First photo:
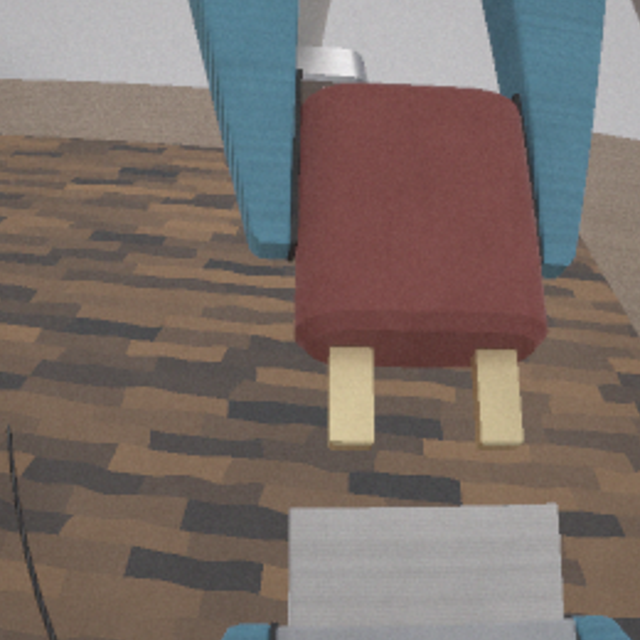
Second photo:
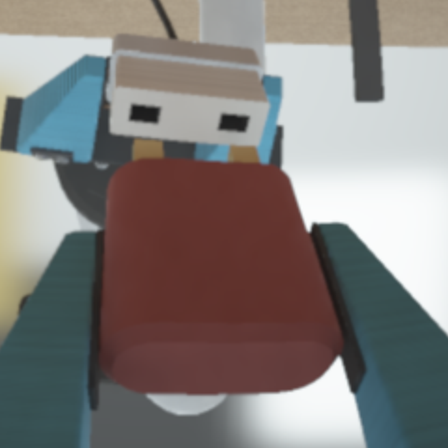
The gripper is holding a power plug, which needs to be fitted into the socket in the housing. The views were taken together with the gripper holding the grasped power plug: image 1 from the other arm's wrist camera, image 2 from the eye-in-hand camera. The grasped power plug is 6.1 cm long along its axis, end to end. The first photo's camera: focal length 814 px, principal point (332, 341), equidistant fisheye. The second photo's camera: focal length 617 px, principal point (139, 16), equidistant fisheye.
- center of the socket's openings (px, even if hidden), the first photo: (421, 515)
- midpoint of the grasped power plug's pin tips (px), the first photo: (426, 448)
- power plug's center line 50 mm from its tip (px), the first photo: (412, 161)
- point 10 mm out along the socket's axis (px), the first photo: (419, 449)
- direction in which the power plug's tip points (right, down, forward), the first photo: [0.00, 0.93, -0.38]
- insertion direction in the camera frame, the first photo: [0.00, 0.93, -0.38]
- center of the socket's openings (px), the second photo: (189, 118)
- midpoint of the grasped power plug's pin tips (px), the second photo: (194, 148)
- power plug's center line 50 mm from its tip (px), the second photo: (218, 318)
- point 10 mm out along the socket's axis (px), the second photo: (193, 142)
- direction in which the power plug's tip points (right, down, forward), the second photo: [-0.01, -0.40, 0.92]
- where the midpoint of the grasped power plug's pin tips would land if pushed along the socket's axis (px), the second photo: (191, 126)
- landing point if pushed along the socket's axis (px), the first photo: (428, 512)

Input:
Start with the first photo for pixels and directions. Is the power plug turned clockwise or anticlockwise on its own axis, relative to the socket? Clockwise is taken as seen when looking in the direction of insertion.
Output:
anticlockwise

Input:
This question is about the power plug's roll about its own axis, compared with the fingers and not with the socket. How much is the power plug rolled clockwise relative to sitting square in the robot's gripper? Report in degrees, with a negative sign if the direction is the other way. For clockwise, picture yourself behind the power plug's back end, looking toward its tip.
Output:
6

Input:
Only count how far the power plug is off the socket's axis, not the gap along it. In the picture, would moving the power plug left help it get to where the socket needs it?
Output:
Yes

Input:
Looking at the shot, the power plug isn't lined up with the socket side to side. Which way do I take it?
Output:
Left

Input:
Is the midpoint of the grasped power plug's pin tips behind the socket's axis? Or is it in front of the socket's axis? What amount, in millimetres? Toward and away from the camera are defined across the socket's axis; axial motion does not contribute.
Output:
in front, 2.0 mm
